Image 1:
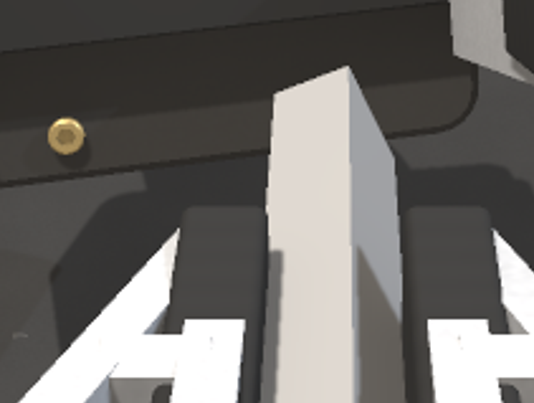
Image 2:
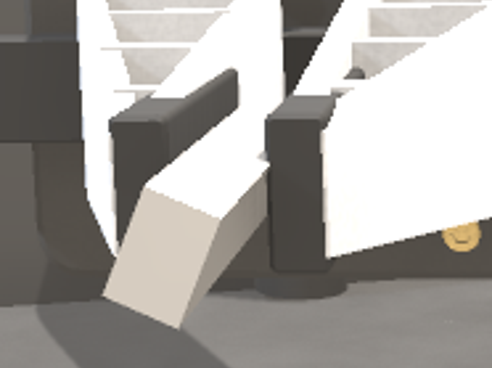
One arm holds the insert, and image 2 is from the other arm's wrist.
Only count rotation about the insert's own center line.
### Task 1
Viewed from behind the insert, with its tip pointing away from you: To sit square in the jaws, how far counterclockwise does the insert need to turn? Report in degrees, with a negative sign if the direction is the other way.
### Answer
-24
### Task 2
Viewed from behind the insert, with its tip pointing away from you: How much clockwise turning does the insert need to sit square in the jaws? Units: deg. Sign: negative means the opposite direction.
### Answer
24
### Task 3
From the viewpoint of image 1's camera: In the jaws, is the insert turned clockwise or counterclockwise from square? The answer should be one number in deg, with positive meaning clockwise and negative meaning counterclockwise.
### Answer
-24
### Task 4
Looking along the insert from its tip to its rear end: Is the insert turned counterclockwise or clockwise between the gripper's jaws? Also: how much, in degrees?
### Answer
clockwise, 24°
